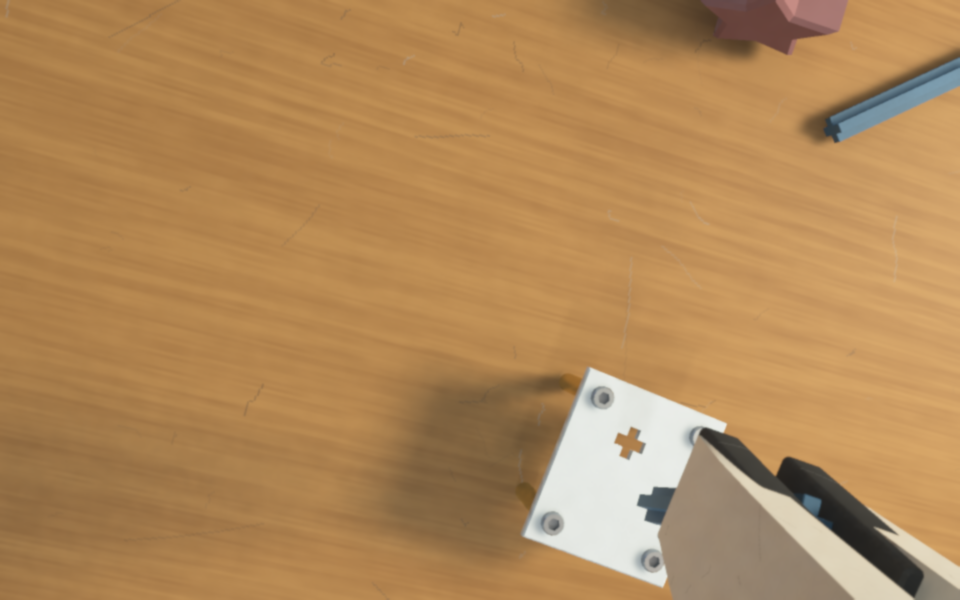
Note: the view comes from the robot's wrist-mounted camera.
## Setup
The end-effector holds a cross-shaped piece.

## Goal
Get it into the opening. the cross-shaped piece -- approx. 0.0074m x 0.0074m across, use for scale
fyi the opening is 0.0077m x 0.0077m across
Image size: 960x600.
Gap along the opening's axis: 23.0 mm
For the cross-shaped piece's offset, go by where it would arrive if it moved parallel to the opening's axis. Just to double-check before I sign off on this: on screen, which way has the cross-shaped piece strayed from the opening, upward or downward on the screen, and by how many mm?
Downward, 8.7 mm
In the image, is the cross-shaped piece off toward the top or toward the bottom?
Bottom
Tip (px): (654, 505)
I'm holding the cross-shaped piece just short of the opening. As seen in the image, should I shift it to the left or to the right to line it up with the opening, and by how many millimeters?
To the right, 2.9 mm
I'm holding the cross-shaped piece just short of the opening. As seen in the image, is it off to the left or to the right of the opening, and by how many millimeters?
To the left, 2.9 mm
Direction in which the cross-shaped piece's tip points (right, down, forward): [-0.12, 0.20, 0.97]
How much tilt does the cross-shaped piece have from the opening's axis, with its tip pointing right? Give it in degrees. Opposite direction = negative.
2
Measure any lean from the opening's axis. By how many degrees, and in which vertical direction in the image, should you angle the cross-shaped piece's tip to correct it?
13° up
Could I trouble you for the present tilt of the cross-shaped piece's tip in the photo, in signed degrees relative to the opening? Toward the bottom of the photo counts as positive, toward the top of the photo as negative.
+13°
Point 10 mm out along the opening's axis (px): (645, 451)
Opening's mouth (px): (630, 443)
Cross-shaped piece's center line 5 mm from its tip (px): (661, 506)
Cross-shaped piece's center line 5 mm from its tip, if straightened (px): (663, 511)
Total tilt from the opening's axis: 13°
